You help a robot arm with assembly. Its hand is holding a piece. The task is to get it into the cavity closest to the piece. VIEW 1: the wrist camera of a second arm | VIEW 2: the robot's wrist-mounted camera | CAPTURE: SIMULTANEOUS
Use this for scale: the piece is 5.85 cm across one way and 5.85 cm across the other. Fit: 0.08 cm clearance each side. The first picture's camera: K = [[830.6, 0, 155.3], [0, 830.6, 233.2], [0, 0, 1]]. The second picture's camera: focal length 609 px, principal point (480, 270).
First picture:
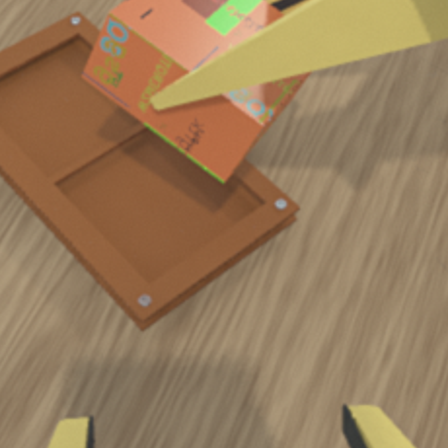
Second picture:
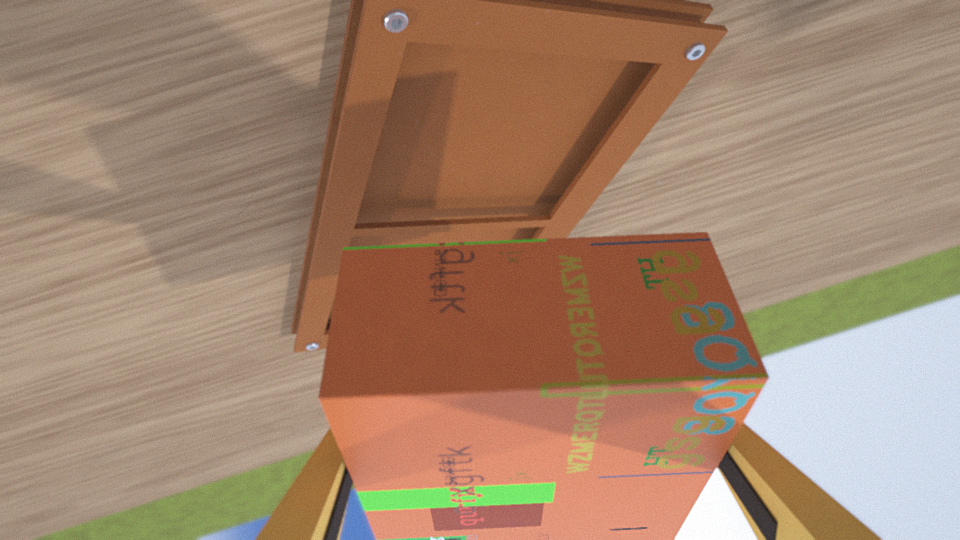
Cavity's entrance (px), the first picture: (159, 192)
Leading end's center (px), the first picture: (191, 90)
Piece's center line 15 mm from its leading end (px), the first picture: (209, 59)
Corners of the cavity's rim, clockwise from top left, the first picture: (53, 183), (168, 113), (266, 202), (149, 284)
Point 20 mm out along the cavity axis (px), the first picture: (161, 160)
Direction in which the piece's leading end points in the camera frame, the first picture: [-0.37, 0.58, 0.73]
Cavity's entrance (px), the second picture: (496, 152)
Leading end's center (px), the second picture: (520, 346)
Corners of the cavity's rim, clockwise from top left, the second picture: (406, 41), (662, 63), (550, 219), (353, 229)
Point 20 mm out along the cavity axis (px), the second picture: (521, 219)
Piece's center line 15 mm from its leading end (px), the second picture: (527, 414)
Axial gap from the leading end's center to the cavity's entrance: 50.8 mm
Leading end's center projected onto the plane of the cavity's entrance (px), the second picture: (453, 148)
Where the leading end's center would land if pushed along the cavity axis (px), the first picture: (184, 180)
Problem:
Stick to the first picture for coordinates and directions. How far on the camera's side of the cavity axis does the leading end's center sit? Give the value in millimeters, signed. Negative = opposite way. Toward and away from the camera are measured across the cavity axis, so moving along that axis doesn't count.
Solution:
-7.0
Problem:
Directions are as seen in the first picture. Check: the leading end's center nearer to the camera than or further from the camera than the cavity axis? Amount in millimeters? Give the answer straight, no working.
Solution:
Further, 7.0 mm
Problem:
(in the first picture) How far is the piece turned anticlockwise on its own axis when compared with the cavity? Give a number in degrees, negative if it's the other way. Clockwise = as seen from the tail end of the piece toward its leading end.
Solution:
+19
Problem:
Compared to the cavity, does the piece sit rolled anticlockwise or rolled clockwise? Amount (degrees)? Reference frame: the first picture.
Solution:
Anticlockwise, 19°
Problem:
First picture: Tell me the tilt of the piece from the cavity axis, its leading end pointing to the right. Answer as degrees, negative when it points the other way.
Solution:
-20
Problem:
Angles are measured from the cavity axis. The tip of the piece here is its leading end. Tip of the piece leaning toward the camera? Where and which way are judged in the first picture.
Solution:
Yes
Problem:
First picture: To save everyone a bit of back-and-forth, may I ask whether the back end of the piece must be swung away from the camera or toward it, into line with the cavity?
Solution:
Toward
